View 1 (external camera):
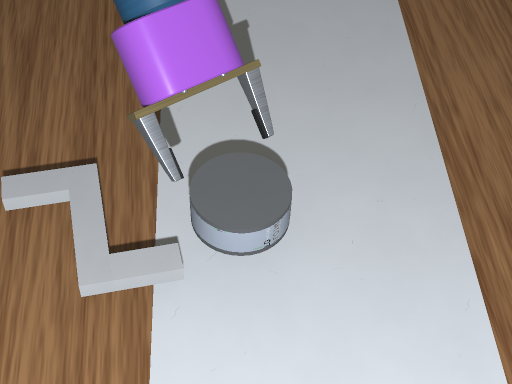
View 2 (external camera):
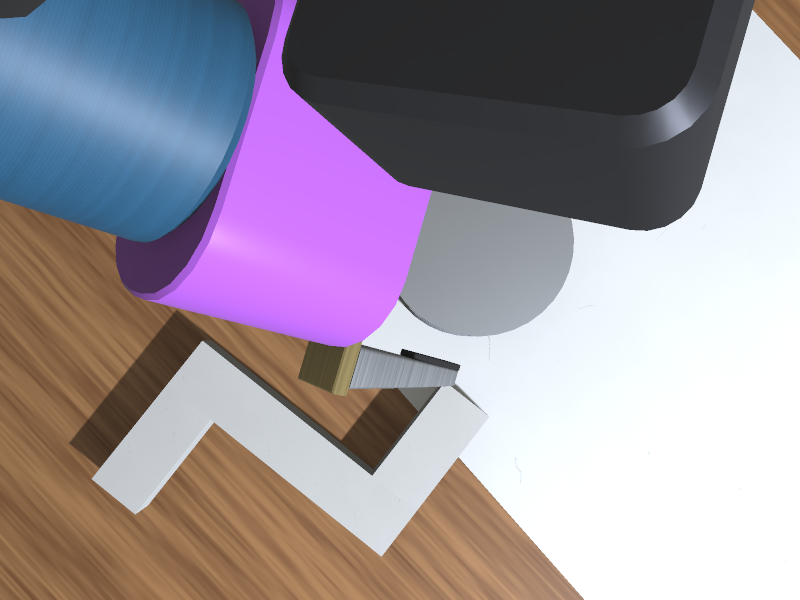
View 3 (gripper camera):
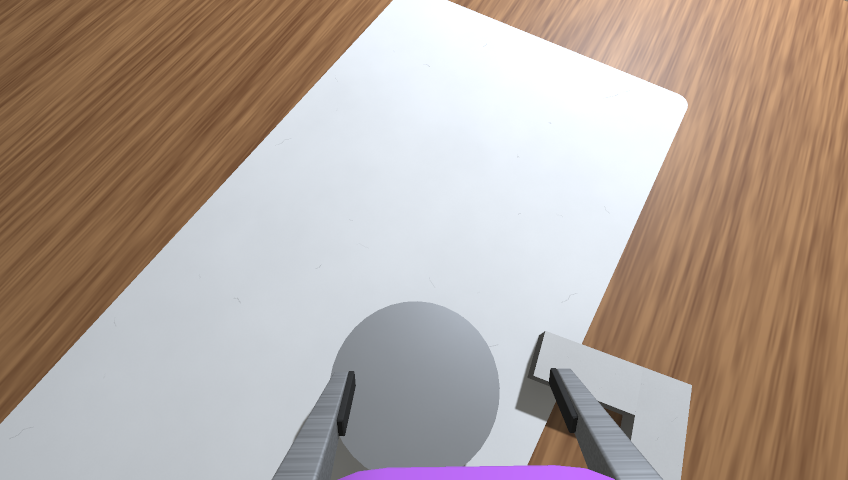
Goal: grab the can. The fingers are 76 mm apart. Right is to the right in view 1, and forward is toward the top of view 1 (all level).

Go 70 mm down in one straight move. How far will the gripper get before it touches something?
About 44 mm
